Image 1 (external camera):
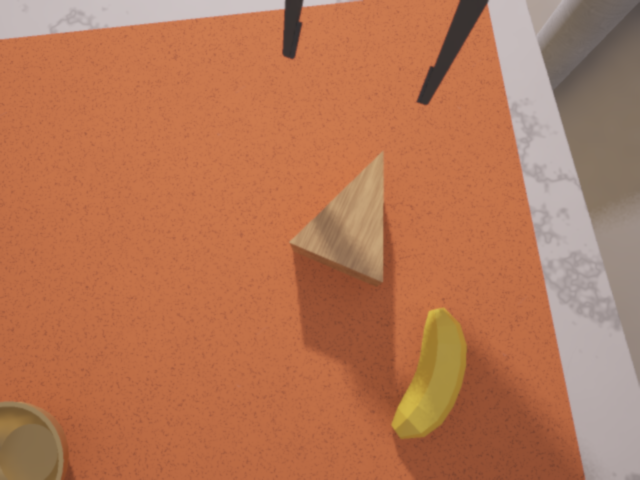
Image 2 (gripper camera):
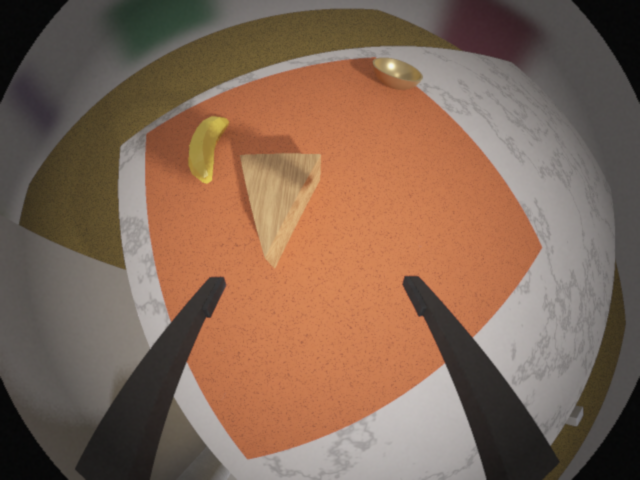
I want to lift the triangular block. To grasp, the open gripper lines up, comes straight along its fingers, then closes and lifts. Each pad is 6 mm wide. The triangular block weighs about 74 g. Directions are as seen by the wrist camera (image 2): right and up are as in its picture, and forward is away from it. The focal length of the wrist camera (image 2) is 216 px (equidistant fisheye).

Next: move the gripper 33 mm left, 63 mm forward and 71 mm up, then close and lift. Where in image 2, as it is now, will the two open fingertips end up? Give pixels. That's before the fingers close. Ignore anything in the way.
[223, 176] and [329, 172]

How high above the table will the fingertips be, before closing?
42 mm

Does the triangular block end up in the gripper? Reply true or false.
false
